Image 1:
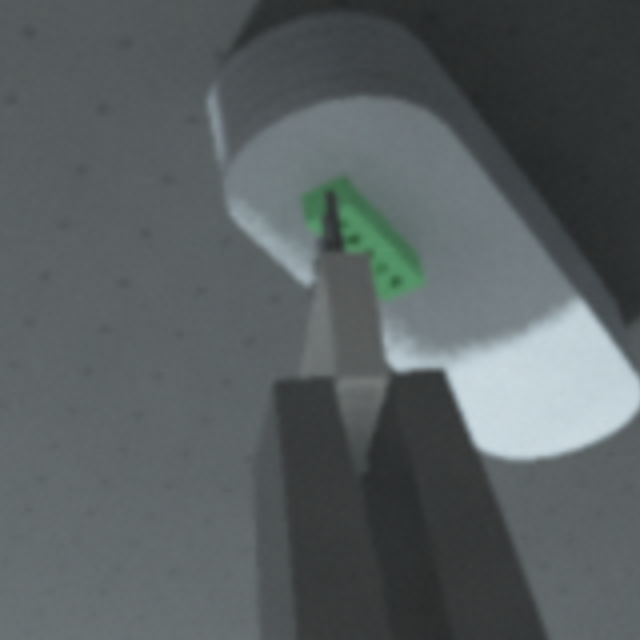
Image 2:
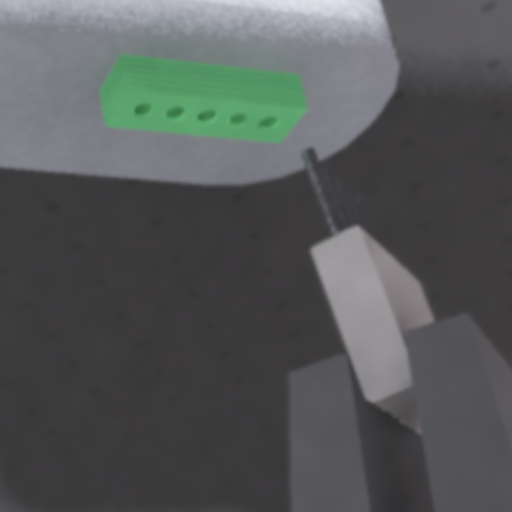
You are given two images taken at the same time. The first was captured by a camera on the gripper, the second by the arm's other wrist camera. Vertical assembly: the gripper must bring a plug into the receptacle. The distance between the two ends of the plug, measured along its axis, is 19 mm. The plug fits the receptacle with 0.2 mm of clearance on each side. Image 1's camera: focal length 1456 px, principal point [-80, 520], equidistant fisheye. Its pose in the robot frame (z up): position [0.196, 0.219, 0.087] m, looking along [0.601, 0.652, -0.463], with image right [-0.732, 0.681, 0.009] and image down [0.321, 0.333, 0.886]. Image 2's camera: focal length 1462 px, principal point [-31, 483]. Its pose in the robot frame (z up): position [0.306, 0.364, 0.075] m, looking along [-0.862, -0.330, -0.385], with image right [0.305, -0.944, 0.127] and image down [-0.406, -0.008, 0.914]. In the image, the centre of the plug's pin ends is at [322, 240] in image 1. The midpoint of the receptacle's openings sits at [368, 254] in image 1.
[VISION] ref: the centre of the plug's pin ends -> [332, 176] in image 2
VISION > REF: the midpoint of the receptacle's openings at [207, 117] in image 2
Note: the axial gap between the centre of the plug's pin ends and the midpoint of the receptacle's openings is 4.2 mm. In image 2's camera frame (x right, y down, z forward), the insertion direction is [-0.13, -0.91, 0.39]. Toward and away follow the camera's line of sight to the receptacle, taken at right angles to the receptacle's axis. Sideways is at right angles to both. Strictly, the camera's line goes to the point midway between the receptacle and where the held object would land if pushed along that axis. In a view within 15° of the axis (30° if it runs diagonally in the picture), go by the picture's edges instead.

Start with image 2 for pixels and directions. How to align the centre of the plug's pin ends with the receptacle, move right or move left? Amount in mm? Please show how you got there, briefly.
Leading end at [332, 176], receptacle at [207, 117]
Gap along the axis ≈ 4.2 mm
Pushed straight in, it lands at [319, 129]
Its miss has a component of 106.5 px right
Scale that way ≈ 14.13 px/mm
Offset = 106.5 / 14.13 = 7.5 mm
Answer: Left, 7.5 mm
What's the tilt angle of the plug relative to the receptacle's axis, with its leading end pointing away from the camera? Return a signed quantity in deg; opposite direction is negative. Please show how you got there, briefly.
Leading end at [332, 176]
10 mm back along its center line: [378, 294]
If it were straight, that would be at [364, 294]
The difference has a component of 4.8 px away from the camera
At about 6.4 px/mm, that's 4.8 / 6.4 = 0.7 mm
Its rear end leans asin(0.7 / 10) = 4° that way, so its leading end points towards the camera
Answer: -4
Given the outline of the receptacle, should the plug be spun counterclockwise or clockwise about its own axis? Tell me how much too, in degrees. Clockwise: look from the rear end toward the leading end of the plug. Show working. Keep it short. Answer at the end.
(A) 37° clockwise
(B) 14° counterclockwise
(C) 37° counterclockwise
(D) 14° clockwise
Across its leading end, its midline runs from [326, 179] to [338, 172]
Matched to the receptacle, that would run from [329, 180] to [336, 172]
So it's rolled about 37° clockwise
Answer: C
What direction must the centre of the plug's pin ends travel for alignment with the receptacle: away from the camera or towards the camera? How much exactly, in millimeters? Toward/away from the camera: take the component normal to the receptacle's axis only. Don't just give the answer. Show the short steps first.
Image 2: leading end at [332, 176], receptacle at [207, 117]
Image 1: leading end at [322, 240], receptacle at [368, 254]
Let g be the gap along the axis, d the offset away from image 2's camera, and s the offset to the right in image 2
s ≈ 7.5 mm
In image 2 it looks 6.5 mm out along the axis: 0.82 g + 0.57 d - 0.02 s = 6.5
In image 1 it looks -1.8 mm out along the axis: 0.81 g - 0.49 d - 0.32 s = -1.8
Solving: g = 4.2 mm, d = 5.7 mm
Answer: Towards, 5.7 mm
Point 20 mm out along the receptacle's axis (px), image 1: [411, 460]
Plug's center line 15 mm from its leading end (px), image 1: [343, 391]
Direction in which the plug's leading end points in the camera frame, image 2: [-0.24, -0.91, 0.34]
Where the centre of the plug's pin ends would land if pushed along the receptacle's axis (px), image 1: [314, 200]
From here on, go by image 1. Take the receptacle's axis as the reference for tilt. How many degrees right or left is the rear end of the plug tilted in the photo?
2° left.
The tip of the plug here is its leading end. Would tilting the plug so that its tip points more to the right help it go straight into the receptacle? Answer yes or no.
no
